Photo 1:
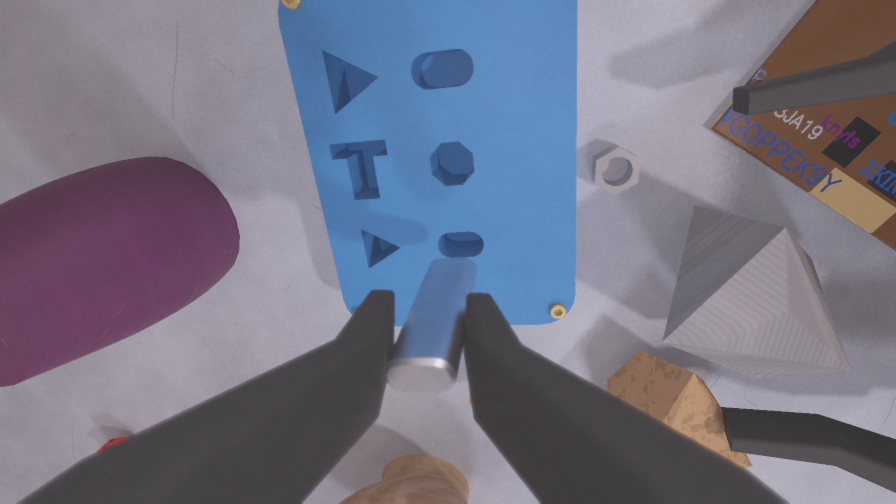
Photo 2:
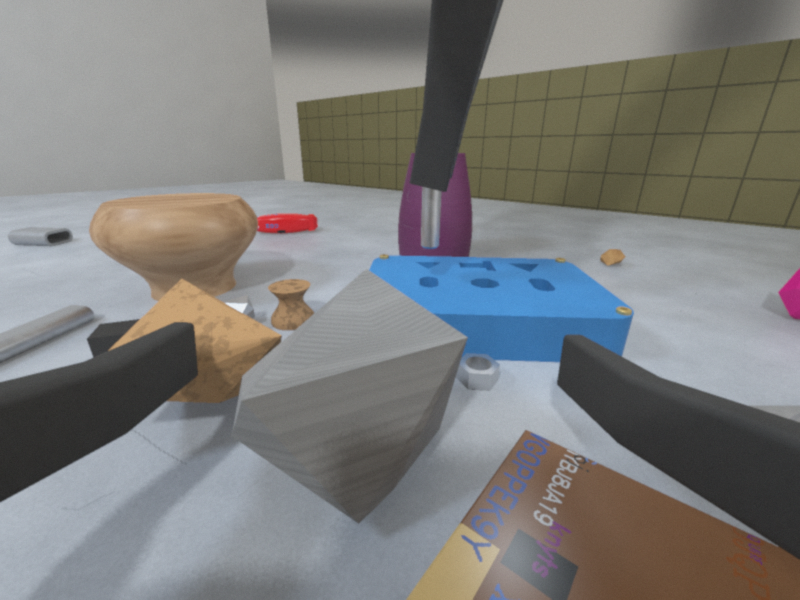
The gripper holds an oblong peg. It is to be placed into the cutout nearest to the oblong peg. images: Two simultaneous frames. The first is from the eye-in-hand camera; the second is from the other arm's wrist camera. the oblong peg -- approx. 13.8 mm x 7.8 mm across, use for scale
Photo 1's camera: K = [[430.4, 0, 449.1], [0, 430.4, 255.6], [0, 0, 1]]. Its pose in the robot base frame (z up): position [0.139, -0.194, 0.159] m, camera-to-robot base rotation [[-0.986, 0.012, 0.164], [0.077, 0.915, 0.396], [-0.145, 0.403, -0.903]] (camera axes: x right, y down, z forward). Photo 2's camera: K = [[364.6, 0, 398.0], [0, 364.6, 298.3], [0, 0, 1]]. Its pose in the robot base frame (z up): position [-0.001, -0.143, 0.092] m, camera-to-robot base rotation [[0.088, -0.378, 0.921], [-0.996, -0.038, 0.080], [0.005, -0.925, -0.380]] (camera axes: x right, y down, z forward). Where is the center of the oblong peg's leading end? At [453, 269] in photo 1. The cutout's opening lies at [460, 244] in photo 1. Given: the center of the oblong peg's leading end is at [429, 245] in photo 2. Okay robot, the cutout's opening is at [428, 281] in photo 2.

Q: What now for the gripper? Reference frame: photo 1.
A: It's lined up and straight, so push it straight in.
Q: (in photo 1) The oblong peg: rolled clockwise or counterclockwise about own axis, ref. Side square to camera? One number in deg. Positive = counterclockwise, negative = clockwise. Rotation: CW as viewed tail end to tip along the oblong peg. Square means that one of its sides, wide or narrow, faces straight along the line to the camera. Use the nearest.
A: 21.9
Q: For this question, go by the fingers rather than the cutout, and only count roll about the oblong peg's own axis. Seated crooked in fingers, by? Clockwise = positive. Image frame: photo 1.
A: -9.1°
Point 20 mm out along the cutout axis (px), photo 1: [451, 272]
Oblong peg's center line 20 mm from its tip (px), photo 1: [441, 305]
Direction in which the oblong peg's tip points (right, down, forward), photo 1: [0.14, -0.40, 0.90]
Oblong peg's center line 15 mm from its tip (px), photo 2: [430, 211]
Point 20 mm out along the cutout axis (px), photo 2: [430, 238]
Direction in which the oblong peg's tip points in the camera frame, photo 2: [0.00, 0.92, 0.38]
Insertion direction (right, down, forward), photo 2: [0.00, 0.92, 0.38]
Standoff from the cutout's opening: 17.1 mm
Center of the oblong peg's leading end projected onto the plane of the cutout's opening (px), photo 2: [428, 281]
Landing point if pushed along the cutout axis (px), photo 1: [460, 245]
